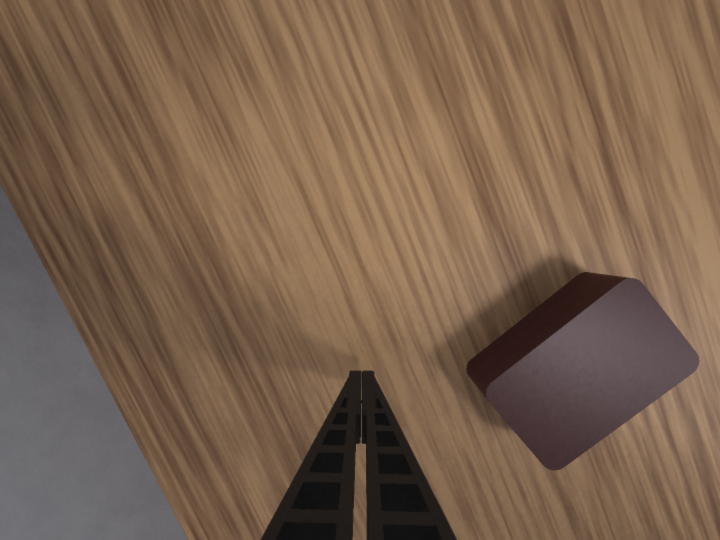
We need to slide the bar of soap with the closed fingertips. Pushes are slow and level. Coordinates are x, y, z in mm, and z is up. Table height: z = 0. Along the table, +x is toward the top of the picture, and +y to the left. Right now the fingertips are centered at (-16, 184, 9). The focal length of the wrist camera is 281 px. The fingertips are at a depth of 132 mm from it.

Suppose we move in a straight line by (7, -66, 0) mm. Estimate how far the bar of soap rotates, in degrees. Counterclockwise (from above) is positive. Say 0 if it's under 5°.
0

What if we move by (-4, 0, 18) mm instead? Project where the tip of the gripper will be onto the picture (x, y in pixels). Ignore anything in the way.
(361, 413)

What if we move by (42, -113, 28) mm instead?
(686, 309)
